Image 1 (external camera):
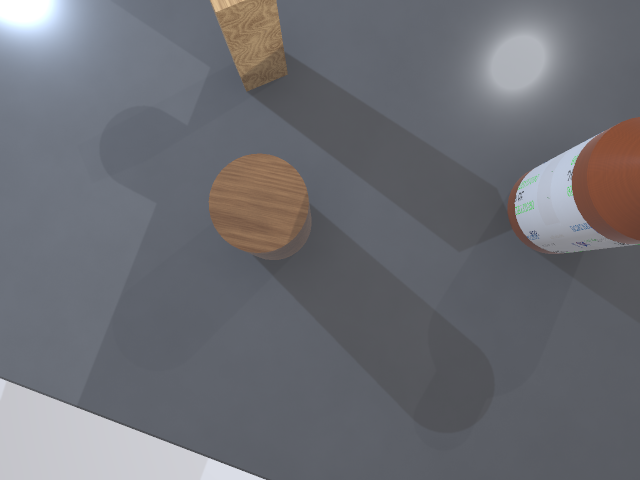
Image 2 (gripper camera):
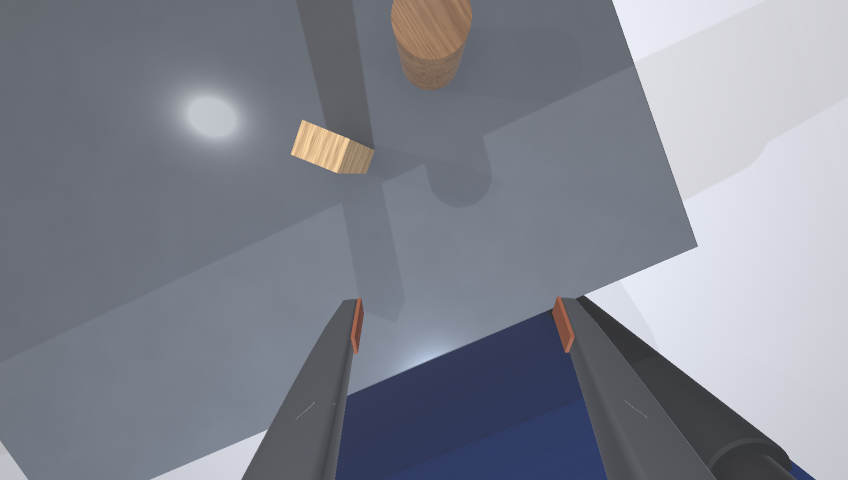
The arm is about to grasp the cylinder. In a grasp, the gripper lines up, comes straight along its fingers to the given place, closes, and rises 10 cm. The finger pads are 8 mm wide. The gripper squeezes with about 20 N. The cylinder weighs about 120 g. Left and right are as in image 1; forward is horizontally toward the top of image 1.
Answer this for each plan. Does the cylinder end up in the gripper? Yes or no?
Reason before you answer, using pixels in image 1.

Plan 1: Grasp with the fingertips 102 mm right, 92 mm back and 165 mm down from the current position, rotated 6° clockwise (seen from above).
Open fingertips: (209, 235) and (299, 163)
Their height above the table: 79 mm
Way in: clear.
The fingers overlap it by 21 mm from their tips.
Width at the pads: 51 mm
Once gripped, the pads press on it about 5° from head-on.
Weight: about 120 g
Center of mass: (267, 213)
The pads can hold that.
Answer: Yes
